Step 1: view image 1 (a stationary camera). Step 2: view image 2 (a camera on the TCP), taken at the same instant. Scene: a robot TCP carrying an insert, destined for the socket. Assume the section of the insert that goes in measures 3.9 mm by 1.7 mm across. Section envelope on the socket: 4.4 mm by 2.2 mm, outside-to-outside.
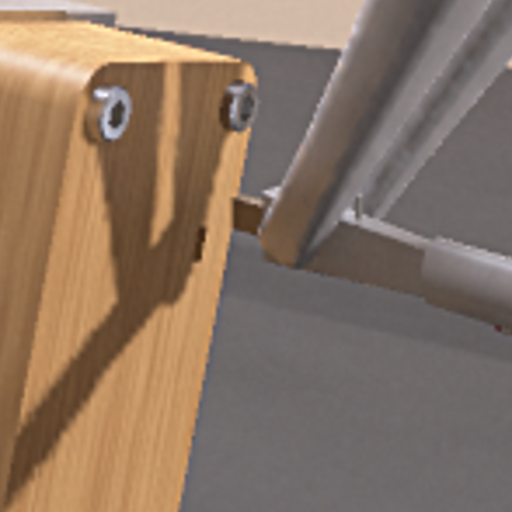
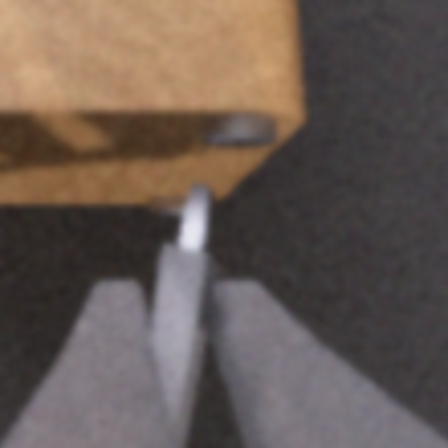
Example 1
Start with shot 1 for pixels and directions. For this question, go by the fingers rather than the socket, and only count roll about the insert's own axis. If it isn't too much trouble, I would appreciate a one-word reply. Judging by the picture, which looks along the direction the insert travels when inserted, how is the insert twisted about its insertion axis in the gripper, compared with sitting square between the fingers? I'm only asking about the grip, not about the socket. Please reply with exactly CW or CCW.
CCW

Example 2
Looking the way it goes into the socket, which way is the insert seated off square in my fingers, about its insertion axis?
Counterclockwise

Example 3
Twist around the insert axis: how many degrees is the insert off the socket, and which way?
14°, counterclockwise

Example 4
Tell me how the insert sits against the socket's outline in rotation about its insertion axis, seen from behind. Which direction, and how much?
Counterclockwise, 14 degrees

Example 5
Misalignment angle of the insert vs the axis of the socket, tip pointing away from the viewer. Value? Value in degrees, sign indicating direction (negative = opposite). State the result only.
13

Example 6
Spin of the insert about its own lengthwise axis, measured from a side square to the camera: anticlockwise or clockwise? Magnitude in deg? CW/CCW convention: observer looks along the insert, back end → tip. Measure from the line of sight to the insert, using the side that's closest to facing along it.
Hard to tell from this view: probably between 15° anticlockwise and 65° anticlockwise. A closer look or another angle would help.

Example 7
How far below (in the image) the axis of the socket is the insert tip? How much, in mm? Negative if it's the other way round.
-5.0

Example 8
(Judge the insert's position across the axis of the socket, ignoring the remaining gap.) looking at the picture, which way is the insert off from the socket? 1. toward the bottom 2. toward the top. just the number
2
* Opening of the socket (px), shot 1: x=199, y=244
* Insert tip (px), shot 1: x=236, y=211
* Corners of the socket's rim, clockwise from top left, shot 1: x=198, y=227, x=207, y=226, x=200, y=261, x=191, y=263
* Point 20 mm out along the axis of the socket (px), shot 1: x=348, y=286
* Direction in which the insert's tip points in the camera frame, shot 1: [-0.74, -0.17, 0.65]
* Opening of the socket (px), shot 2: x=196, y=150
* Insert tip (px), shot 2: x=203, y=187
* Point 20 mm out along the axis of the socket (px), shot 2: x=206, y=377
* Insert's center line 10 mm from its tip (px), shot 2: x=184, y=301
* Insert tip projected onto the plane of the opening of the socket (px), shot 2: x=201, y=142
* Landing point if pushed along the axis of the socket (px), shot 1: x=207, y=203
